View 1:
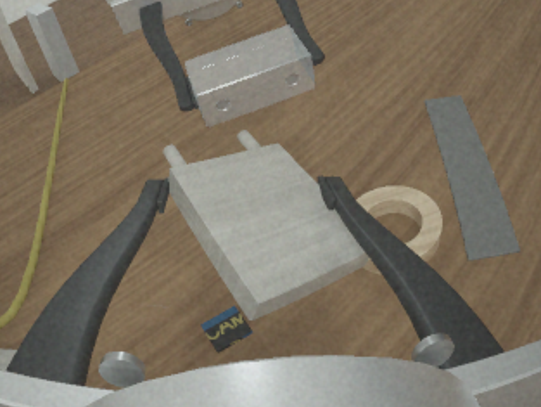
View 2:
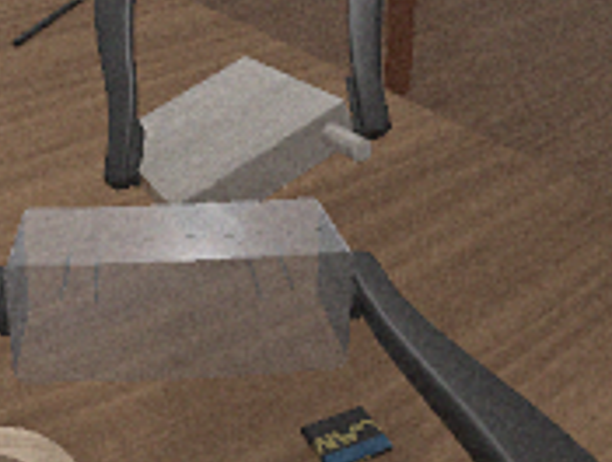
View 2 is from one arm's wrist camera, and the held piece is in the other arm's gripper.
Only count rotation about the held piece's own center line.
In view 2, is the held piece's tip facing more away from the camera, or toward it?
toward

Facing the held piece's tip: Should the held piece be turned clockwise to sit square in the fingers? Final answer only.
yes
